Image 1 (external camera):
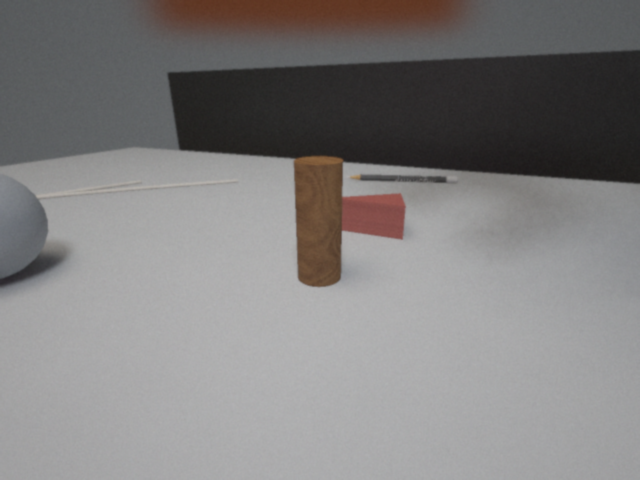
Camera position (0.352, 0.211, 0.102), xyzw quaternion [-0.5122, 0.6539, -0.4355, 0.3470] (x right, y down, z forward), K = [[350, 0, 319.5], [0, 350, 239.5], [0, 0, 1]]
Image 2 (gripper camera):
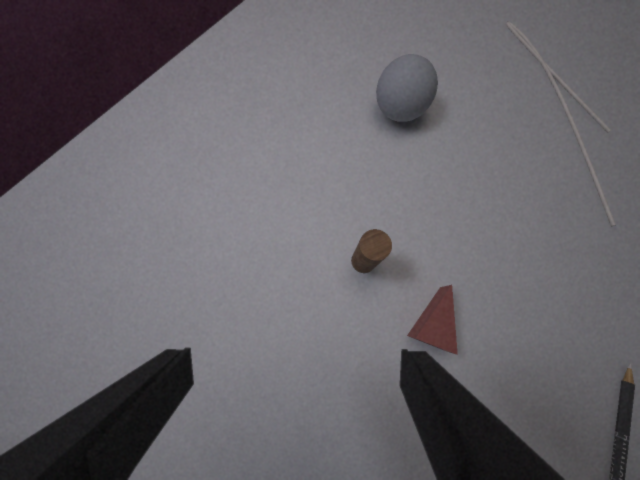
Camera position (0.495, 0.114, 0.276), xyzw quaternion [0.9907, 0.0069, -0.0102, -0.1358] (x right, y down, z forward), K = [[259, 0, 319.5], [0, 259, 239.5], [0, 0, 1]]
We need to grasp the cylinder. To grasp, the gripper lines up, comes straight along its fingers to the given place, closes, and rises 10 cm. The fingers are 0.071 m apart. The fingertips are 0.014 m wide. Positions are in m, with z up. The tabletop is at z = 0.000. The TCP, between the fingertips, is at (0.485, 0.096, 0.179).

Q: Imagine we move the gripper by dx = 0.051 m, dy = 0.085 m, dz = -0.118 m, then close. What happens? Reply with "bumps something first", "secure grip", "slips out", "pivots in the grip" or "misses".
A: secure grip
